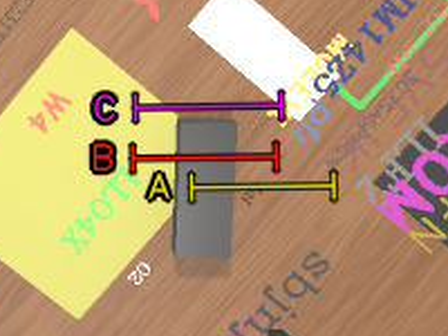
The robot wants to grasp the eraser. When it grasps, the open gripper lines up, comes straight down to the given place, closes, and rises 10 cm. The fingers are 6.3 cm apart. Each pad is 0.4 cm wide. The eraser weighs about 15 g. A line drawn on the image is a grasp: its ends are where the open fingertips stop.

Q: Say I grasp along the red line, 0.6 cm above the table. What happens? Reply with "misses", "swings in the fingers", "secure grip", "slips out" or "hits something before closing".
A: secure grip
